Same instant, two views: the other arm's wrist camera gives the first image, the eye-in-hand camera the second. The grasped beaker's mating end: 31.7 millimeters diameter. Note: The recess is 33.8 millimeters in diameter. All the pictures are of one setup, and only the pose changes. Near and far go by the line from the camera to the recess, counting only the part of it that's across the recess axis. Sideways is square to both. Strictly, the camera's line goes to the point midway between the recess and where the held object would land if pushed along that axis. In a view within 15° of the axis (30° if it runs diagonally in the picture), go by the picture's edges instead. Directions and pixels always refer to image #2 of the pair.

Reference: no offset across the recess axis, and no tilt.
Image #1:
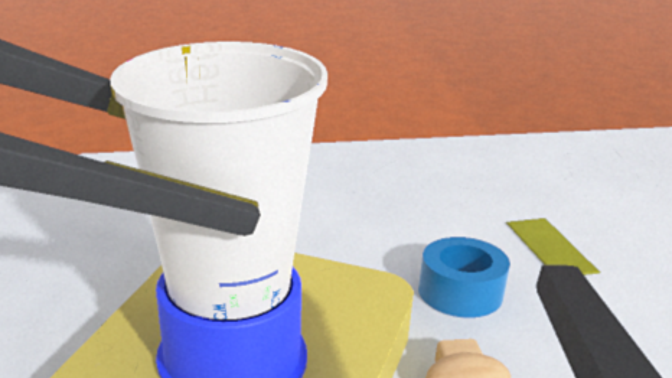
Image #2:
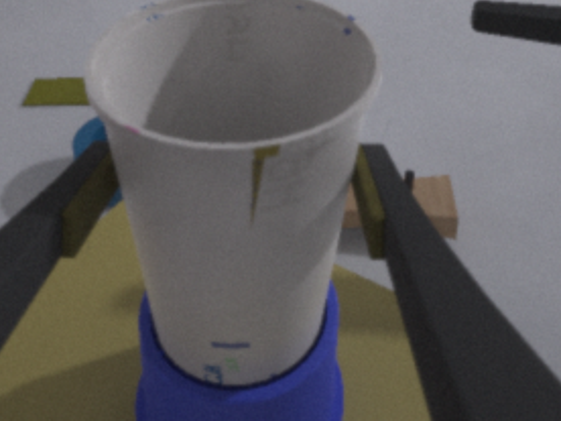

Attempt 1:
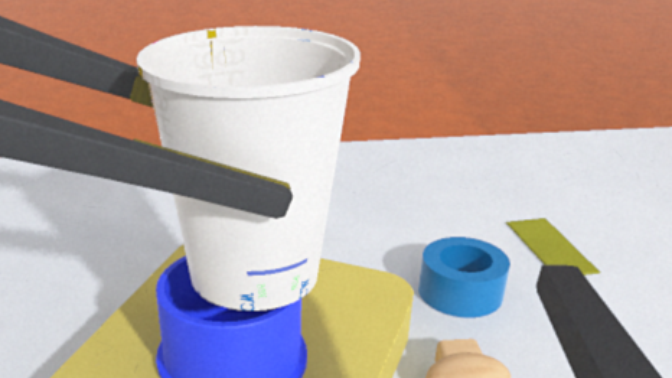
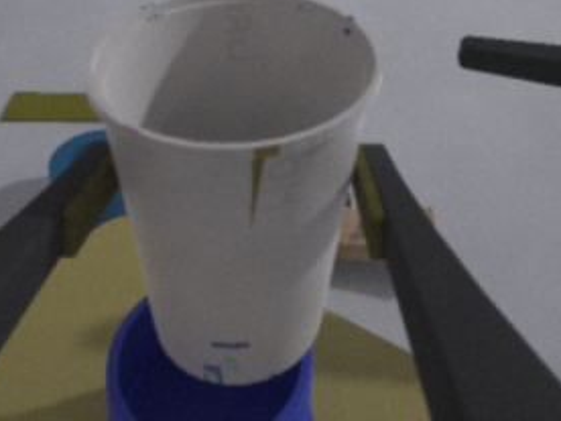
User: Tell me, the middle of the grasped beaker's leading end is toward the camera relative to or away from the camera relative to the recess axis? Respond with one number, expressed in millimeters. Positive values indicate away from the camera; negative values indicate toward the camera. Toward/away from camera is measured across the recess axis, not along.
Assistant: +5.9
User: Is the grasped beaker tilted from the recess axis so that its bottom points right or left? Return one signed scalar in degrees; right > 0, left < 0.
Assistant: +2
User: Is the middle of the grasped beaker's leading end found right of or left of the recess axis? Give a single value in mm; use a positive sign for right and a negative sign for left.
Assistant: +5.2

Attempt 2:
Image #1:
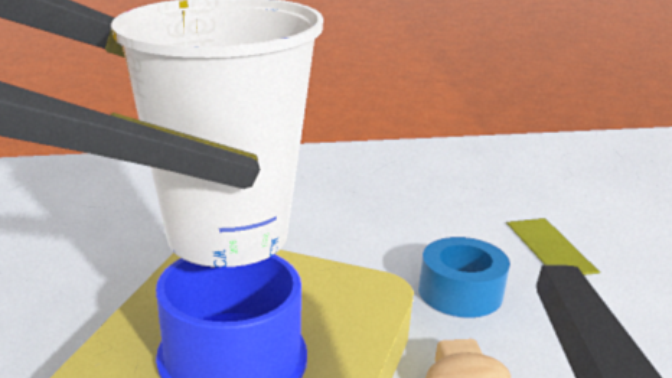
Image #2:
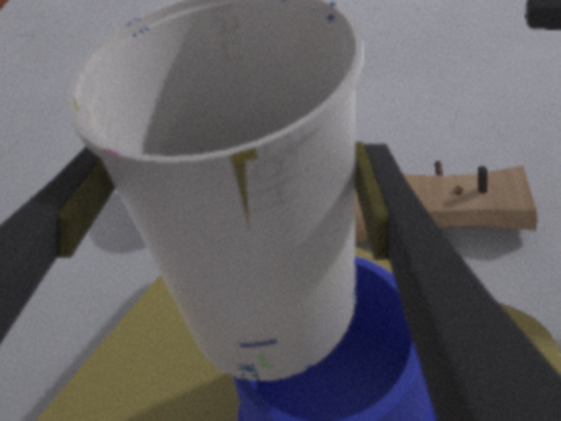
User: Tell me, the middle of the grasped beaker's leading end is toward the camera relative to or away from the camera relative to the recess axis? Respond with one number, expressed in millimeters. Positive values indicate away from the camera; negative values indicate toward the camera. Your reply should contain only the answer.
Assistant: +2.2
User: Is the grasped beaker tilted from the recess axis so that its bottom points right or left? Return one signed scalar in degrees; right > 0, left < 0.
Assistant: +2
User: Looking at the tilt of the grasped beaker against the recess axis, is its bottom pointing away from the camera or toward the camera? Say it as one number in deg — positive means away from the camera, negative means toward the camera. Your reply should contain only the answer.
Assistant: 0
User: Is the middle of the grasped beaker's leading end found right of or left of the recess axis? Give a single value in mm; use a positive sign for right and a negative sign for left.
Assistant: -8.9

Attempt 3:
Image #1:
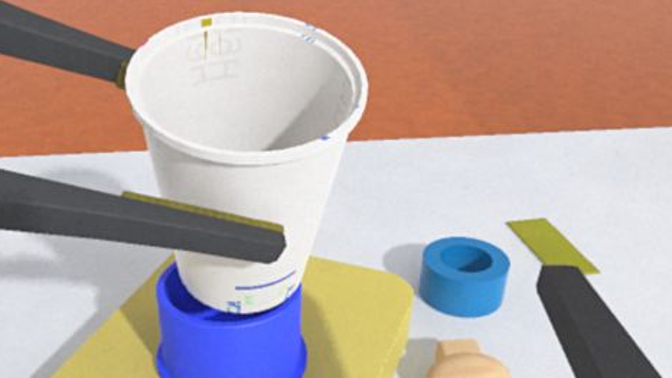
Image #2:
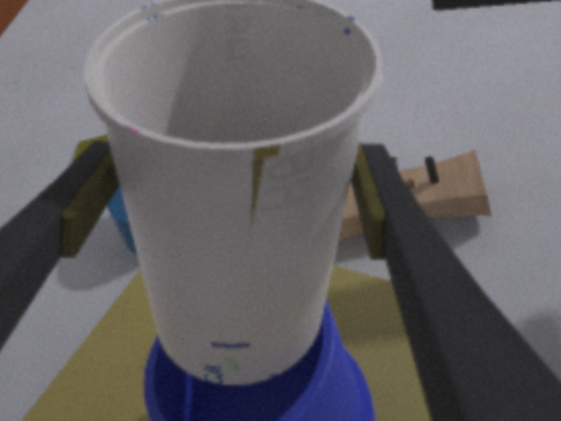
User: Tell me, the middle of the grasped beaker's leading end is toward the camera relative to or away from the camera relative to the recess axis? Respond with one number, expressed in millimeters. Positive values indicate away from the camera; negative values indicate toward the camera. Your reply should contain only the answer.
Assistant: +2.0
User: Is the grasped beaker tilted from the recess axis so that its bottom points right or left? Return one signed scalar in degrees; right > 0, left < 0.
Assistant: -15
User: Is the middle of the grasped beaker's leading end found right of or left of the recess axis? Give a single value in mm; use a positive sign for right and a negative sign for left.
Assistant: +3.5
